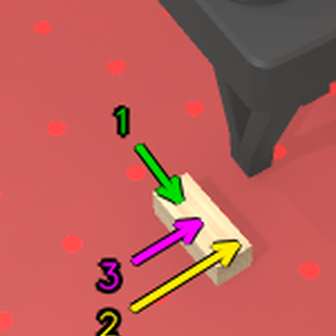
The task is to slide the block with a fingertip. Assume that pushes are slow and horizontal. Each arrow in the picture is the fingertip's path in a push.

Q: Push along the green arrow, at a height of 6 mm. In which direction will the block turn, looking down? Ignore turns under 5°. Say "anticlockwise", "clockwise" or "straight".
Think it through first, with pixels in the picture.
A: The push goes from (139, 147) to (178, 199).
In the picture, it goes mostly down.
The center of mass is at (201, 228).
The push's line passes through the center of mass.
Pushing down, through the center of mass, slides it with almost no turn.
Answer: straight
